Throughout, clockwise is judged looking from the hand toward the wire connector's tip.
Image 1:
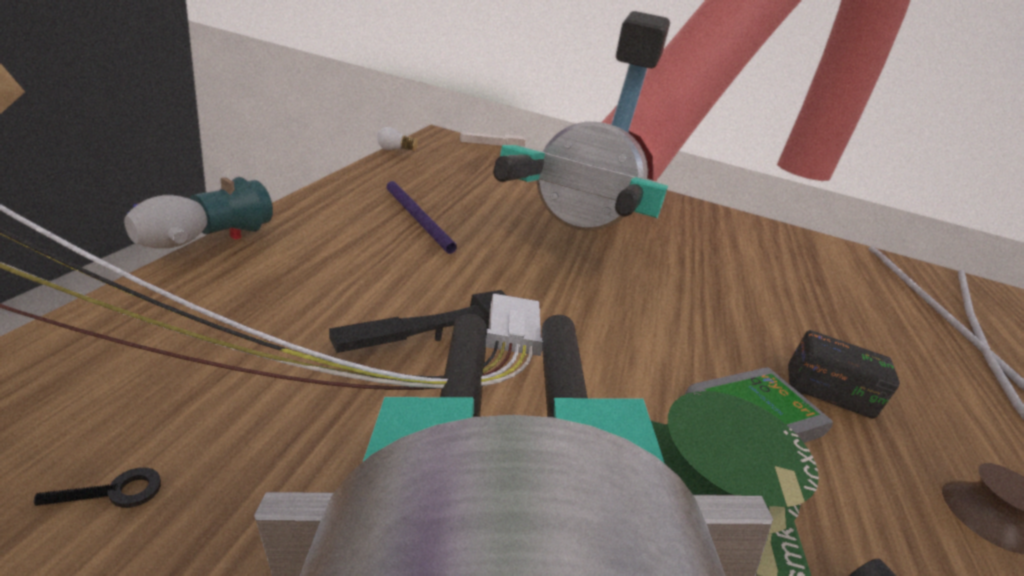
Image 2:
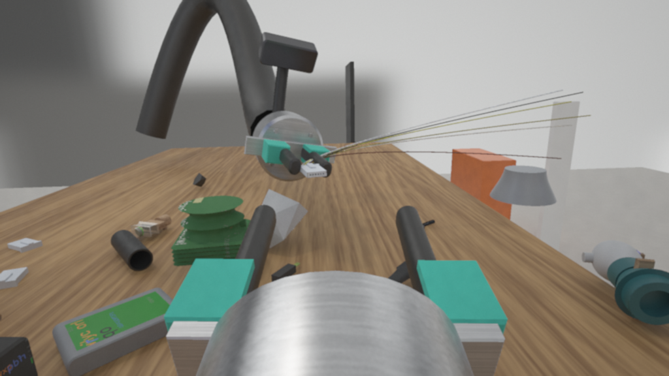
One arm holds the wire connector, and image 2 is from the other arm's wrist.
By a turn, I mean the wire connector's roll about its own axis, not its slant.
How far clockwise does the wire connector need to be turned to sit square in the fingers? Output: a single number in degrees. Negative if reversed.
-11
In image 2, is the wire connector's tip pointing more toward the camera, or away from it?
toward
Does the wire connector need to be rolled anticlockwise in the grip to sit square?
yes
